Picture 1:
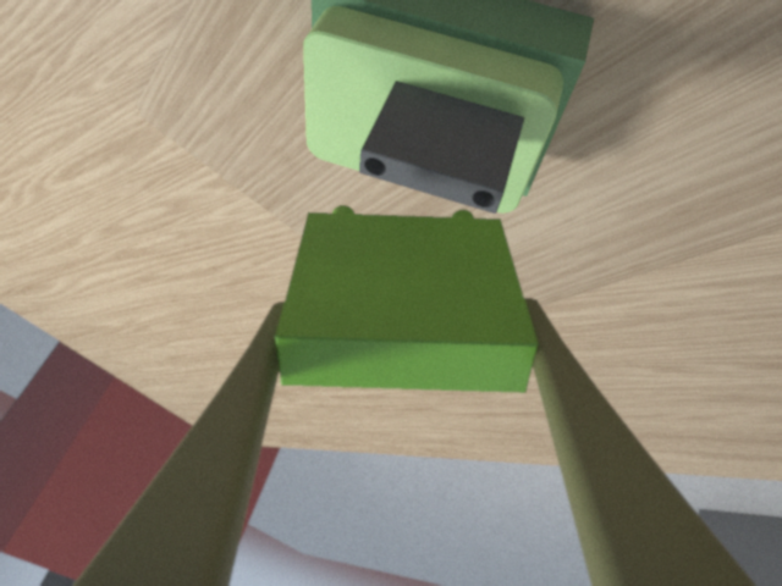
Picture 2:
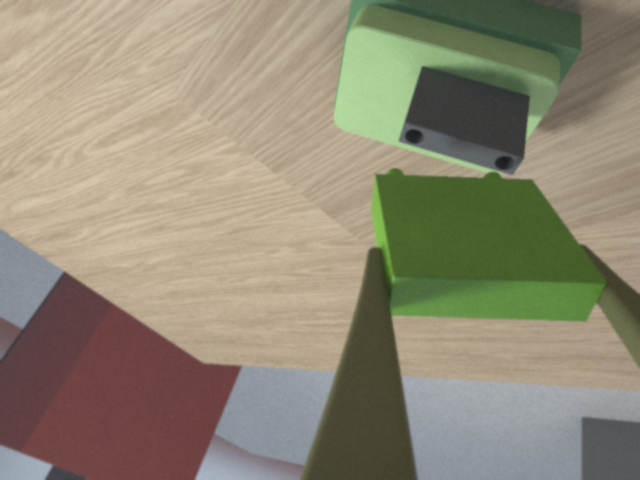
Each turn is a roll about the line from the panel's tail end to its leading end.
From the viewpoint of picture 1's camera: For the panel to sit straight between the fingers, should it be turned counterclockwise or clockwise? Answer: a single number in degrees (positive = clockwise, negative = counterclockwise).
-3.4

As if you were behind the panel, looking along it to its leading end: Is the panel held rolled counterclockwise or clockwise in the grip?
clockwise

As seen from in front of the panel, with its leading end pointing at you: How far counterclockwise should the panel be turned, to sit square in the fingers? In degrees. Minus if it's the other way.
-3.4
